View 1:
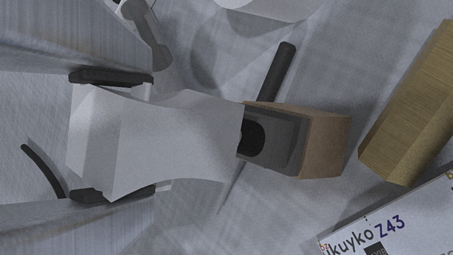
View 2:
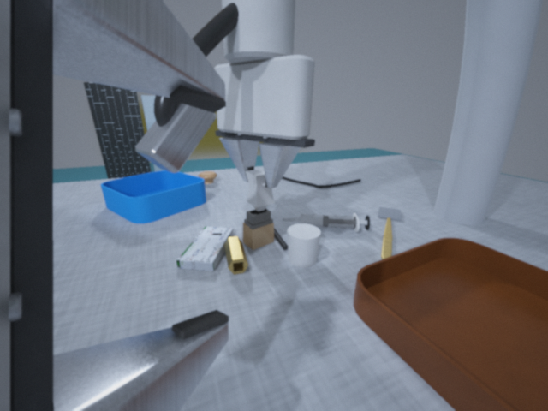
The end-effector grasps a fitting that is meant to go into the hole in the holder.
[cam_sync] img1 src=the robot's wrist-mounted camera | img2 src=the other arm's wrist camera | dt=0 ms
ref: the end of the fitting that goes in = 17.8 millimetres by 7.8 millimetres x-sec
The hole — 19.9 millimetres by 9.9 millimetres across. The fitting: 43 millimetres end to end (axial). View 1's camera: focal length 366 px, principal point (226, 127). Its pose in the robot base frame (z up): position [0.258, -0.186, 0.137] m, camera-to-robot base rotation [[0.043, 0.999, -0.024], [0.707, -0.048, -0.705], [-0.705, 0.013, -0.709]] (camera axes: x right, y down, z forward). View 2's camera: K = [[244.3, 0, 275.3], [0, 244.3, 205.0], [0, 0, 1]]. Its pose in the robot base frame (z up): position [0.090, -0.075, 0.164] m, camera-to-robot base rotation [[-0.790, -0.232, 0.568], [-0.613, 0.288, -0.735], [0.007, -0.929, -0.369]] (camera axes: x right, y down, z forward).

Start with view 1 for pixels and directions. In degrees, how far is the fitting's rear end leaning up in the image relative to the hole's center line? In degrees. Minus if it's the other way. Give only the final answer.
-4
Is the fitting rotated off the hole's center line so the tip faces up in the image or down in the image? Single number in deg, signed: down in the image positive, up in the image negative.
-4
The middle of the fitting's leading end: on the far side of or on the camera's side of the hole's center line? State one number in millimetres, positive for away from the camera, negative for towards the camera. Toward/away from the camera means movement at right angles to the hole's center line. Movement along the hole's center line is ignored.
2
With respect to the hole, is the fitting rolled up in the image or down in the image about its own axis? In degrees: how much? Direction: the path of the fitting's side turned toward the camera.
Down, 2°
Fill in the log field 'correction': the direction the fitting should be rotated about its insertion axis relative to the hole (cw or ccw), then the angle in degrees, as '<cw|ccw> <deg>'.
ccw 2
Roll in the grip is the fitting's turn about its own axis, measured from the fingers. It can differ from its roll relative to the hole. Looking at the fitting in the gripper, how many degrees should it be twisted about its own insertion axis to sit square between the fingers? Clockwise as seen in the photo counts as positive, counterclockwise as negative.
-16°
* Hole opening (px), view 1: (238, 134)
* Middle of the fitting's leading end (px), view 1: (230, 133)
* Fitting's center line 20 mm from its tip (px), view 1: (177, 133)
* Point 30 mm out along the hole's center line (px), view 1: (154, 128)
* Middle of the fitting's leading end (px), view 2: (260, 210)
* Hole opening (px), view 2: (258, 211)
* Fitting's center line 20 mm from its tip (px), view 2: (260, 192)
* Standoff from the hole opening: 1 mm
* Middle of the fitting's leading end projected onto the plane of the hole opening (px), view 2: (260, 210)
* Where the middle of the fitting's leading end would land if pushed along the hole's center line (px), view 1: (233, 133)
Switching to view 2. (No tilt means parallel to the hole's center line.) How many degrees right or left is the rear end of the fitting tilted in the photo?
2° left.
